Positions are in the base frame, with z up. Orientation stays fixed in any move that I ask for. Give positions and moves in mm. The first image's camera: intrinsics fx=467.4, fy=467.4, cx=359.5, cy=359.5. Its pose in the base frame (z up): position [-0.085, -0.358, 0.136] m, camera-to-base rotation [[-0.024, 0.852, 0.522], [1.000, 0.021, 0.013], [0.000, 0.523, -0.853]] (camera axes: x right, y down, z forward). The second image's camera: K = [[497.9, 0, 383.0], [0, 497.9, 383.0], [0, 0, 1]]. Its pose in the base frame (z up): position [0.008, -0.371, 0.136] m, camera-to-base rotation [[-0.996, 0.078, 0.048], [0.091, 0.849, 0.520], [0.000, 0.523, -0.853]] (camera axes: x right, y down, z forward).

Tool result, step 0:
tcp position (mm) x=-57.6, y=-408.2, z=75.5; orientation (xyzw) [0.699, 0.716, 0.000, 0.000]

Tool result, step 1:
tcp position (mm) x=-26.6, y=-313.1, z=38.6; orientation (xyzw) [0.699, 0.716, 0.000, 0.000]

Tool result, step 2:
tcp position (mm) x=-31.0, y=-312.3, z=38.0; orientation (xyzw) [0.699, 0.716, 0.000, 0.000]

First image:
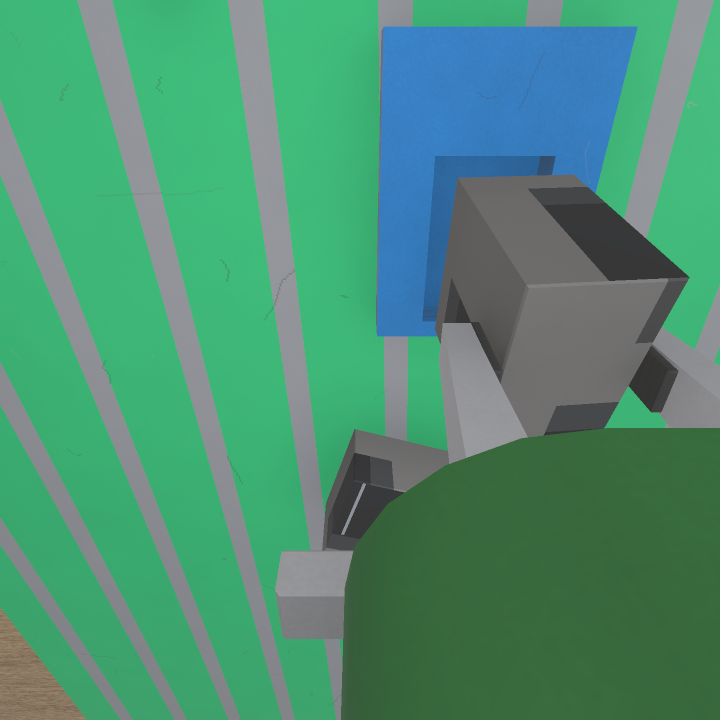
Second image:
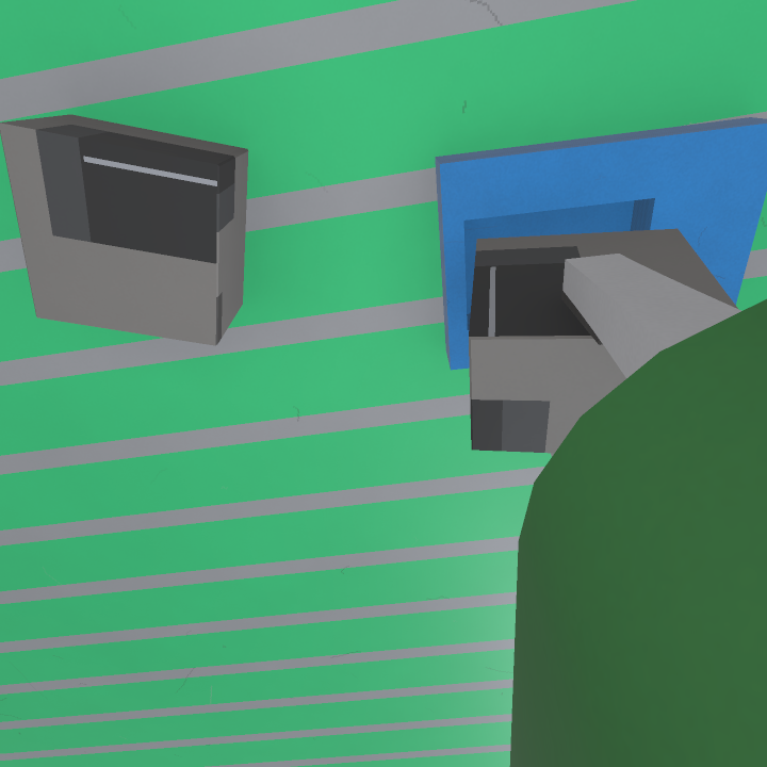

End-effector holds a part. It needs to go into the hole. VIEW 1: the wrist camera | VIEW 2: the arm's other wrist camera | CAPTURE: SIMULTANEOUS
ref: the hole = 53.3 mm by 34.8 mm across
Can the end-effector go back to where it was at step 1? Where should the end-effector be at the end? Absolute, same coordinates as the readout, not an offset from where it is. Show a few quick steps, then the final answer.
Now at x=-31.0, y=-312.3, z=38.0
Move by x=4.4, y=-0.8, z=0.6
x: -31.0 + 4.4 = -26.6
y: -312.3 - 0.8 = -313.1
z: 38.0 + 0.6 = 38.6
Final answer: x=-26.6, y=-313.1, z=38.6
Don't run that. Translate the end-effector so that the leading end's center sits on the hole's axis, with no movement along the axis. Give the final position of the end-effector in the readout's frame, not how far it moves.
x=-31.0, y=-313.5, z=38.0
